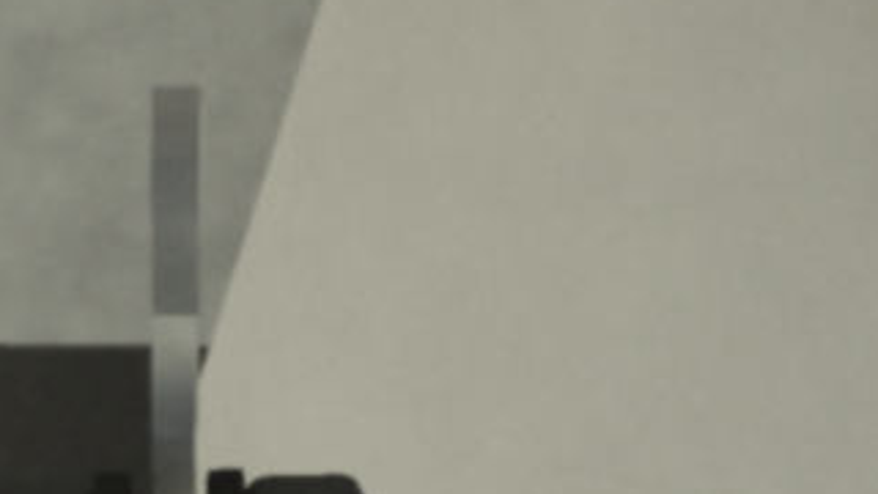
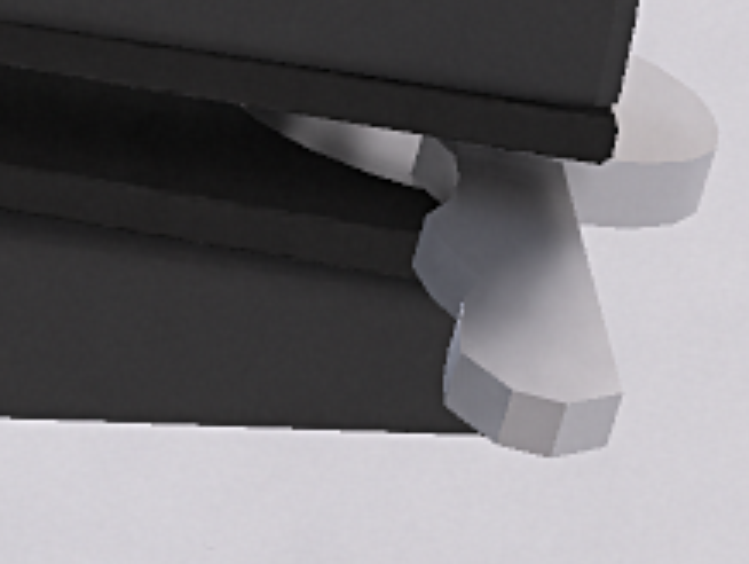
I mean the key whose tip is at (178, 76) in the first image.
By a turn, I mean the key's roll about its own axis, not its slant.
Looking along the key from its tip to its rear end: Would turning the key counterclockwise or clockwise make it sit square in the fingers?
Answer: Counterclockwise

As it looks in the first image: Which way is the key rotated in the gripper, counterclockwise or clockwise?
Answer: Clockwise

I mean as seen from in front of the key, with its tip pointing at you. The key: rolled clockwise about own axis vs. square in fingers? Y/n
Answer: Yes
